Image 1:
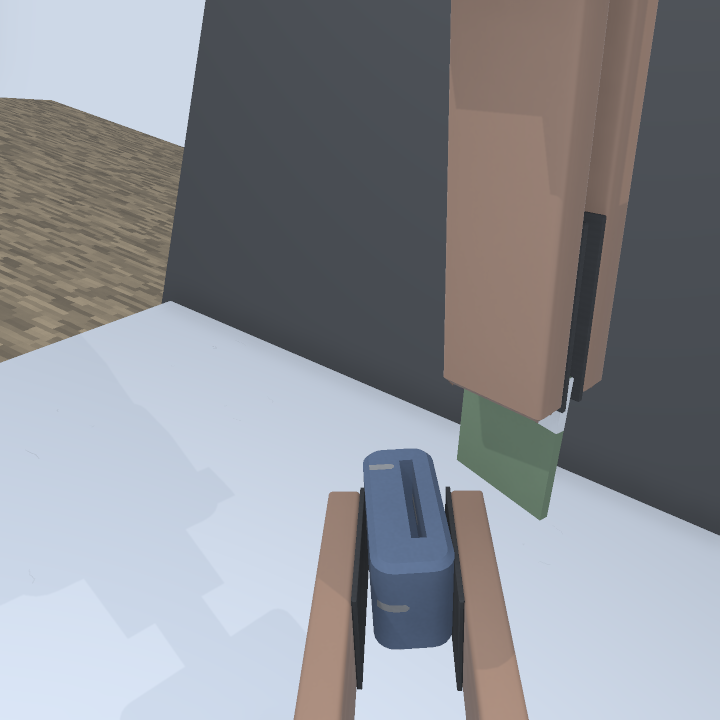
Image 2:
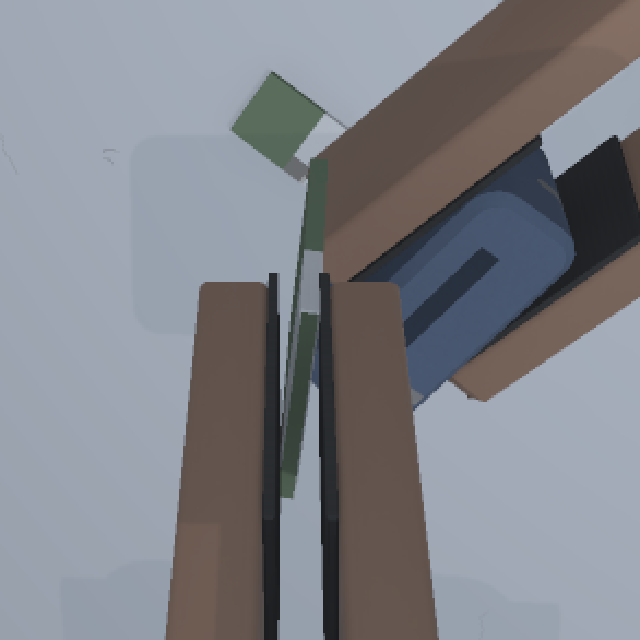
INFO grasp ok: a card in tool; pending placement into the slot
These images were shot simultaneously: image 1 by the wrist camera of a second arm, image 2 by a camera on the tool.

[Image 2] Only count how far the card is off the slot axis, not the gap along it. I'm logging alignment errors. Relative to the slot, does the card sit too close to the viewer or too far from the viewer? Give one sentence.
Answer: It sits too close to the viewer.

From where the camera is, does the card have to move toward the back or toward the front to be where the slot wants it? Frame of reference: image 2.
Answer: back

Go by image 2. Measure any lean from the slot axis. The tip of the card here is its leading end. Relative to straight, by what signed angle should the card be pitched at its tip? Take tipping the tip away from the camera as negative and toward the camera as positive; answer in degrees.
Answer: +2.4°

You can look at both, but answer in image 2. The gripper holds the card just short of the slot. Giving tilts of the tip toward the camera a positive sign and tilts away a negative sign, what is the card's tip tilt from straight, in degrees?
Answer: -2.4°

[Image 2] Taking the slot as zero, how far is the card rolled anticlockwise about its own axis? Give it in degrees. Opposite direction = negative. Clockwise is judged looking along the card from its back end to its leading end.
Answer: +32.8

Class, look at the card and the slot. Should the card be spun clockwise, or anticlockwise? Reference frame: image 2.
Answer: clockwise

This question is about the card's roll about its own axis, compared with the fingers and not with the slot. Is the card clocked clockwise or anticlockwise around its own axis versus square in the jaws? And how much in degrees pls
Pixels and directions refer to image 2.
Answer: clockwise, 6.5°

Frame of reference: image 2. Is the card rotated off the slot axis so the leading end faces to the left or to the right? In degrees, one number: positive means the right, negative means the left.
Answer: +2.4

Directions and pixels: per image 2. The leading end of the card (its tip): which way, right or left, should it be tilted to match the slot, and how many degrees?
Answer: Left, 2.4°
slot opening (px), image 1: (411, 495)
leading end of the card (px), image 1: (499, 487)
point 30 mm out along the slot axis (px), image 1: (410, 371)
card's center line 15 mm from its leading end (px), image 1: (507, 428)
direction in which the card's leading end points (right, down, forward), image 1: [-0.02, 0.88, 0.47]
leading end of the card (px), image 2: (308, 243)
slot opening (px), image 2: (423, 317)
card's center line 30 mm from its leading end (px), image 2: (298, 396)
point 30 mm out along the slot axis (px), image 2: (447, 487)
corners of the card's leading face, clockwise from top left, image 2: (310, 157), (328, 159), (306, 325), (289, 323)
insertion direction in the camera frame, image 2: [0.05, -0.44, 0.90]
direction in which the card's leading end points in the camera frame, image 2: [0.09, -0.40, 0.91]
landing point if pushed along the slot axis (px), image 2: (308, 240)
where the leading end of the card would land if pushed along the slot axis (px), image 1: (498, 489)

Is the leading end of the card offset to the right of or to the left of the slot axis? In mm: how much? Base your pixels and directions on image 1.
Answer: right, 18 mm

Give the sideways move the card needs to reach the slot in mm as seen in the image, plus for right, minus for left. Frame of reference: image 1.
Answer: -18 mm
